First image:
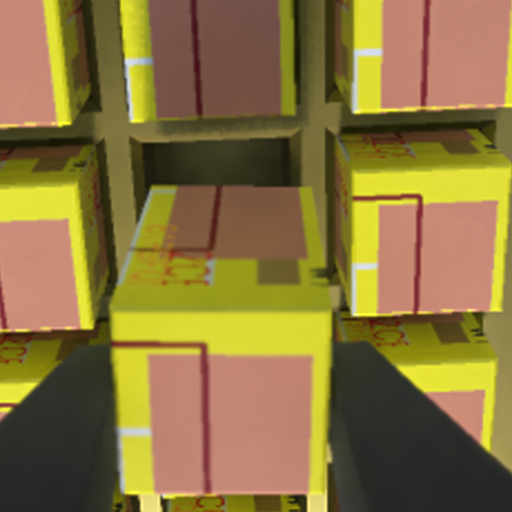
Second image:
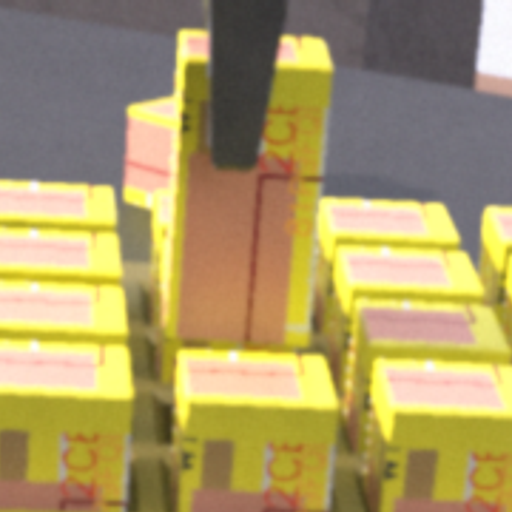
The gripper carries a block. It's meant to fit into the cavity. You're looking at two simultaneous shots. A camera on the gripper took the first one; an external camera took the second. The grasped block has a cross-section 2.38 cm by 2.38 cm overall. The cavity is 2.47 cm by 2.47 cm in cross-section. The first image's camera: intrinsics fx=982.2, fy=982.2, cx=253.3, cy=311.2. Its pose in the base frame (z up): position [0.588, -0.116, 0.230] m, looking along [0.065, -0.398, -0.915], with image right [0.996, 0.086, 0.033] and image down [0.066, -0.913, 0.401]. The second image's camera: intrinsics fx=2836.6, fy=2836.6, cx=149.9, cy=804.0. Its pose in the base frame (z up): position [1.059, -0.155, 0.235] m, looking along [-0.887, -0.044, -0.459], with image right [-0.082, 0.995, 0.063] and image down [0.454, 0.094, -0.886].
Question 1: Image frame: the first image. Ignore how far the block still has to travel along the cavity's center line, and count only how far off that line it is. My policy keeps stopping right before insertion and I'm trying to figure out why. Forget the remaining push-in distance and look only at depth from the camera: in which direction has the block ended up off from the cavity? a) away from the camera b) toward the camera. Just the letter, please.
a
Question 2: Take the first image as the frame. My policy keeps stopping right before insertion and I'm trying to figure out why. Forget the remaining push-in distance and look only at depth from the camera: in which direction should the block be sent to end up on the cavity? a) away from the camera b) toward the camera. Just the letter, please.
b
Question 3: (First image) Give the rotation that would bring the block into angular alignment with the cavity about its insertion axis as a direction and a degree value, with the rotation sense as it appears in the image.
anticlockwise 2 deg
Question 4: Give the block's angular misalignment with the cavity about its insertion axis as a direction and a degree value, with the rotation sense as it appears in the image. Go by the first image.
clockwise 2 deg
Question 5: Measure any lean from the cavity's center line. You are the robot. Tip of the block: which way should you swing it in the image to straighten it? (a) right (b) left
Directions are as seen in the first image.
b
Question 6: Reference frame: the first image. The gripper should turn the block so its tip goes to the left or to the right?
So the tip goes to the left.
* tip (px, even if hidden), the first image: (232, 260)
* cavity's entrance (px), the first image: (219, 214)
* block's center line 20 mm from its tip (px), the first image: (228, 312)
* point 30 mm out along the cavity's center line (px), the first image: (219, 279)
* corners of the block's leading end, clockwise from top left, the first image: (155, 188), (308, 188), (304, 327), (160, 327)
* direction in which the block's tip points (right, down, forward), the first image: [0.00, -0.40, 0.92]
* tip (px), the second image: (233, 324)
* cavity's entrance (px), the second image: (235, 420)
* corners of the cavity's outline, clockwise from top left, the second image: (161, 392), (300, 399), (312, 448), (167, 441)
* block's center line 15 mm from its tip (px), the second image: (240, 236)
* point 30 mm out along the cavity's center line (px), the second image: (249, 250)
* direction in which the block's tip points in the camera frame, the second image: [-0.06, 0.90, 0.43]
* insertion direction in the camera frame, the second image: [-0.06, 0.89, 0.46]
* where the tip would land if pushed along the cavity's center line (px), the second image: (225, 423)
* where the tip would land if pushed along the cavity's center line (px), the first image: (230, 223)
